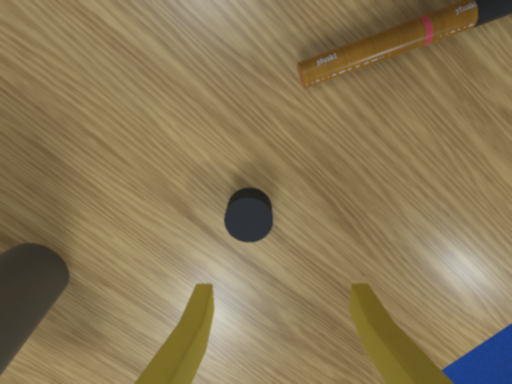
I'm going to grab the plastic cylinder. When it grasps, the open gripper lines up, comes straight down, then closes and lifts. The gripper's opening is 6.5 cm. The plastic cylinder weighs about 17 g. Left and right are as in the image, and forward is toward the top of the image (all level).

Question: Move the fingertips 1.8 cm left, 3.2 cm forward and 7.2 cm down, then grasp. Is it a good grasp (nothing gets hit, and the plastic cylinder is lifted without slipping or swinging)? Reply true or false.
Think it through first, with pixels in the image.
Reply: Open fingertips: (200, 187) and (297, 187)
Their height above the table: 1.5 cm
Way in: clear.
The fingers overlap it by 0.6 cm from their tips.
They meet a corner or a slope.
That's too steep for friction to hold.
Answer: false

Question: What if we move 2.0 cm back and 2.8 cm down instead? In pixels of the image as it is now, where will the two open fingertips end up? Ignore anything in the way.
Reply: (222, 294) and (332, 294)

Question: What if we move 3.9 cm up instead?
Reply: (198, 371) and (381, 371)

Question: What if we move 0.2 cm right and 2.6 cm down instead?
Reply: (224, 267) and (340, 266)

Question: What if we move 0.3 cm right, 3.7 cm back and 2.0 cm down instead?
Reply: (226, 328) and (338, 328)

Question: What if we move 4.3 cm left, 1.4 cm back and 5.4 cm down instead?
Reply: (161, 261) and (258, 261)

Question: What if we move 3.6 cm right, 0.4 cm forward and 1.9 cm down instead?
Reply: (286, 268) and (408, 267)

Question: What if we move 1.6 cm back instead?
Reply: (215, 324) and (346, 324)
